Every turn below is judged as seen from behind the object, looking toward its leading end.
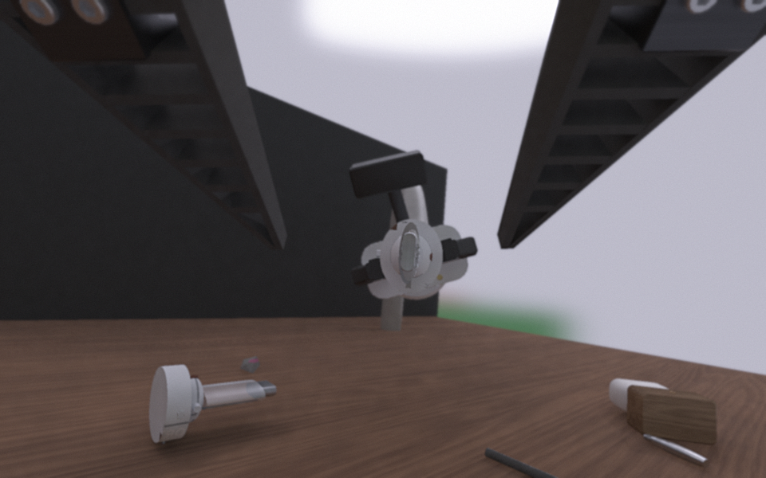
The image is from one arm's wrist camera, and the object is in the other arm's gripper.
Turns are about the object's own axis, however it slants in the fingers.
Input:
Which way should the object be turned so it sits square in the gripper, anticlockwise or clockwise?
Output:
clockwise
